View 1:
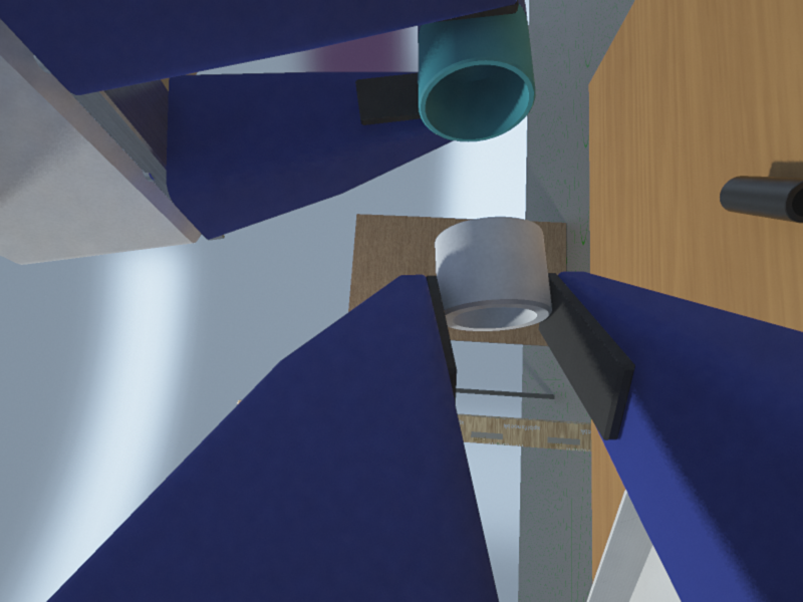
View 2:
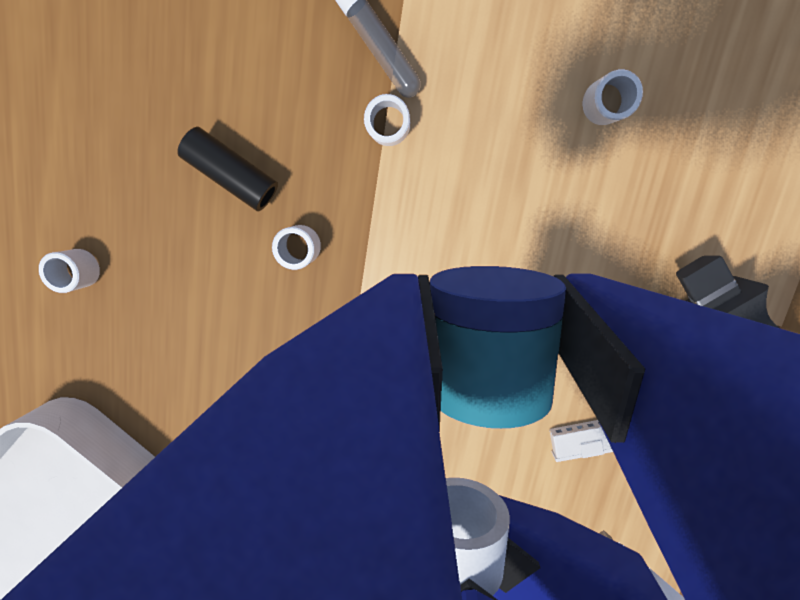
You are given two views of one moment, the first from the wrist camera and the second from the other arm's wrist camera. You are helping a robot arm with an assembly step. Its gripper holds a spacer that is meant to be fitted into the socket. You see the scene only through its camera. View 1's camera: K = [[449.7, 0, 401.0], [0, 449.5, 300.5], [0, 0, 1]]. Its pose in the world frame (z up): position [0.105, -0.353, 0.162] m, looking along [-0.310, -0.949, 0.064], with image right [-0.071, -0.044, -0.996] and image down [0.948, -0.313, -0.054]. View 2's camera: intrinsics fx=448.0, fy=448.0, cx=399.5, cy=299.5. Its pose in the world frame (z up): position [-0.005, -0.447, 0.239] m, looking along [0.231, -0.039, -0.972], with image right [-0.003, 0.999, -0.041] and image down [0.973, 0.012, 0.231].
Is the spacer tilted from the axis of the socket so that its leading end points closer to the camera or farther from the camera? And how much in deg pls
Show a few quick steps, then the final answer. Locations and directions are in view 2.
Leading end at (461, 510)
10 mm back along its center line: (458, 544)
If it were straight, that would be at (459, 545)
The difference has a component of 0.4 px farther from the camera
At about 3.47 px/mm, that's 0.4 / 3.47 = 0.1 mm
Its rear end leans asin(0.1 / 10) = 1° that way, so its leading end points closer to the camera
Answer: 1° closer

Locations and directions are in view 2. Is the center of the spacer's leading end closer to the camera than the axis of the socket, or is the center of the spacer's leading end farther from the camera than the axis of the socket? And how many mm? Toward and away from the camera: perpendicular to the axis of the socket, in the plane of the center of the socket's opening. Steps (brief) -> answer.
View 2: leading end at (461, 510), socket at (488, 395)
View 1: leading end at (488, 241), socket at (476, 106)
Let g be the gap along the axis, d the offset away from view 2's camera, and s the offset to the right in view 2
s ≈ -4.3 mm
In view 2 it looks 26.0 mm out along the axis: 0.88 g - 0.48 d - 0.01 s = 26.0
In view 1 it looks 0.7 mm across the axis (right is positive): 1.0 d + 0.01 s = 0.7
Solving: g = 29.9 mm, d = 0.7 mm
Answer: 0.7 mm farther

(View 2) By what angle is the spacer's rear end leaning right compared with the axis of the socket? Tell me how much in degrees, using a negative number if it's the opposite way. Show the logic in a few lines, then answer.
Leading end at (461, 510)
10 mm back along its center line: (458, 544)
If it were straight, that would be at (459, 545)
The difference has a component of 0.9 px left
At about 4.38 px/mm, that's 0.9 / 4.38 = 0.2 mm
Its rear end leans asin(0.2 / 10) = 1° that way, so its leading end points right
Answer: -1
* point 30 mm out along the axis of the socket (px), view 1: (483, 232)
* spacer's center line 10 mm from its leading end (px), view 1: (491, 288)
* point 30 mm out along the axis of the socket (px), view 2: (480, 515)
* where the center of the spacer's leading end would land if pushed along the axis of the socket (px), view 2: (467, 391)
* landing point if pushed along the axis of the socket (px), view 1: (480, 119)
